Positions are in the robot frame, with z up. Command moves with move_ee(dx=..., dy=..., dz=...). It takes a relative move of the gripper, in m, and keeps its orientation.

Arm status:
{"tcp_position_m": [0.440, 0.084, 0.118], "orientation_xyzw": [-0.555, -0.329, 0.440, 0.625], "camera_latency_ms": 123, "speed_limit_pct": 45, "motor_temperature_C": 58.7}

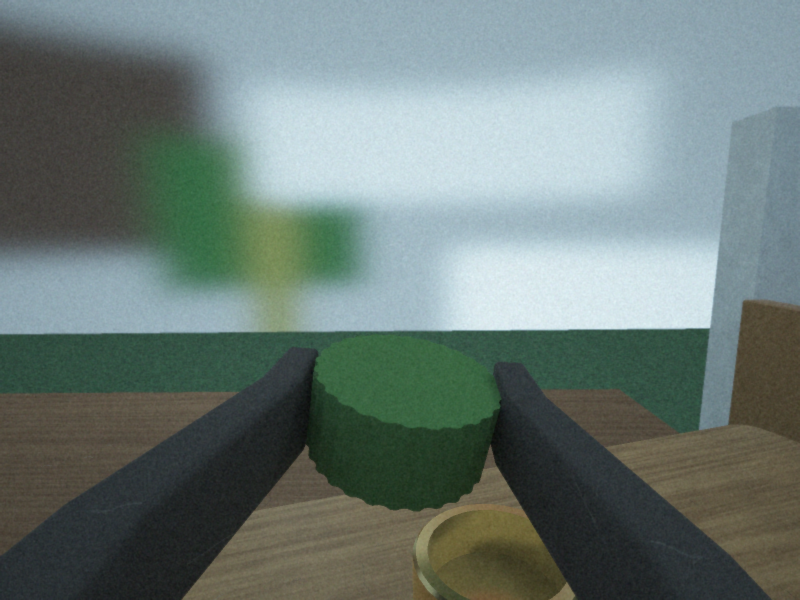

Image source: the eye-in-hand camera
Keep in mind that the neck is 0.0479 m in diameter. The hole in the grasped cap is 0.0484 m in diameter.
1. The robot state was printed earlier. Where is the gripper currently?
[0.440, 0.084, 0.118]
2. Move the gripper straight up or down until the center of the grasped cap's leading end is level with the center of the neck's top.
move_ee(dx=0.000, dy=0.000, dz=-0.028)
